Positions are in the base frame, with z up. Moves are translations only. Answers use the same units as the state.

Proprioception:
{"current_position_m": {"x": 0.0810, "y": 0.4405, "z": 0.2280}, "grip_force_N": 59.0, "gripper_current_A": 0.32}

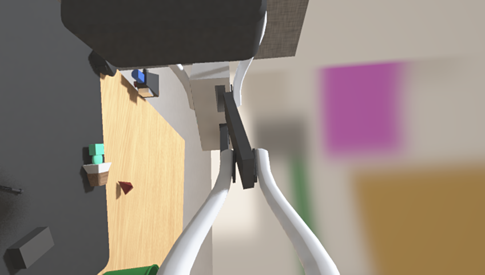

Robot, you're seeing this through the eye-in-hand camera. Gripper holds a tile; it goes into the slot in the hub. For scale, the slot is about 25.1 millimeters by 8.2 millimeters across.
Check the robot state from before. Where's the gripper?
{"x": 0.0810, "y": 0.4405, "z": 0.2280}
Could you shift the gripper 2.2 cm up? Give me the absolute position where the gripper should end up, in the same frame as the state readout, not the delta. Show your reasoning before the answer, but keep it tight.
Now at {"x": 0.0810, "y": 0.4405, "z": 0.2280}
Move by {"x": 0.0000, "y": 0.0000, "z": 0.0220}
x: 0.0810 + 0.0000 = 0.0810
y: 0.4405 + 0.0000 = 0.4405
z: 0.2280 + 0.0220 = 0.2500
Answer: {"x": 0.0810, "y": 0.4405, "z": 0.2500}
